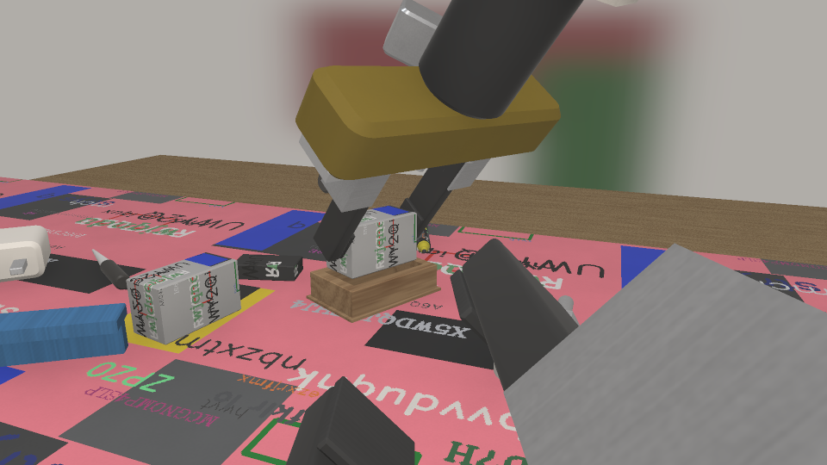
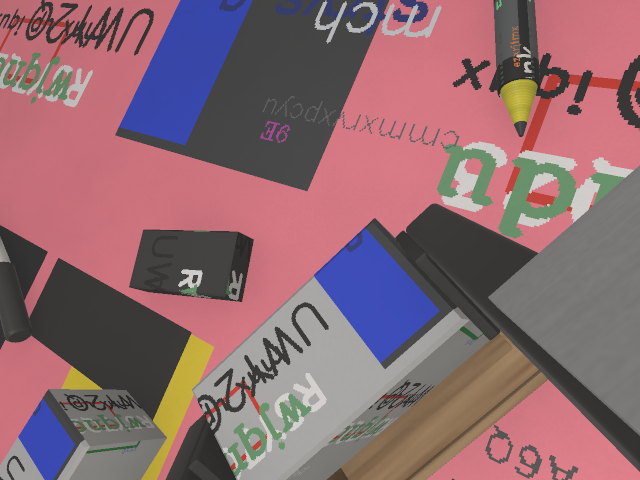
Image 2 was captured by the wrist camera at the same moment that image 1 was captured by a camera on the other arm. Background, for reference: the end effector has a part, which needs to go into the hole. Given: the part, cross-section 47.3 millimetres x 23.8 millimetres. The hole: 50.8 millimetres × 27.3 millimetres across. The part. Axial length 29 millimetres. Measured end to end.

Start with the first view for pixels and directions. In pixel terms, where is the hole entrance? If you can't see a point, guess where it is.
(374, 267)
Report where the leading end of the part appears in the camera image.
(372, 264)
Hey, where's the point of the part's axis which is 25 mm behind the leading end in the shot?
(372, 222)
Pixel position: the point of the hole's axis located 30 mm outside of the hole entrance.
(374, 217)
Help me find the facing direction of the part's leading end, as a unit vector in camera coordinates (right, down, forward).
[-0.01, 0.96, 0.29]
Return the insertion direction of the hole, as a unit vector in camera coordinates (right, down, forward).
[-0.01, 0.96, 0.29]
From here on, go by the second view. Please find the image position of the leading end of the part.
(371, 367)
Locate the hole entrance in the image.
(379, 374)
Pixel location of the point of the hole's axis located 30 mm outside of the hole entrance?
(323, 367)
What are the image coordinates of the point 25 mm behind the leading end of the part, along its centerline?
(323, 359)
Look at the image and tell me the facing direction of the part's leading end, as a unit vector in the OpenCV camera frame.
[0.43, 0.28, 0.86]
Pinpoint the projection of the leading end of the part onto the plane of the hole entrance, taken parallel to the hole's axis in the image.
(373, 367)
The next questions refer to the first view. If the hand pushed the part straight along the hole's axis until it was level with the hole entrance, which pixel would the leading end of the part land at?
(372, 267)
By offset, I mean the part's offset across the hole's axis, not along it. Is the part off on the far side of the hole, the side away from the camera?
Yes
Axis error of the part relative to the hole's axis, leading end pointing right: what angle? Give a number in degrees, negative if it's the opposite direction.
0.0
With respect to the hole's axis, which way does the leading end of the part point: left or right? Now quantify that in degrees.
0.0 deg
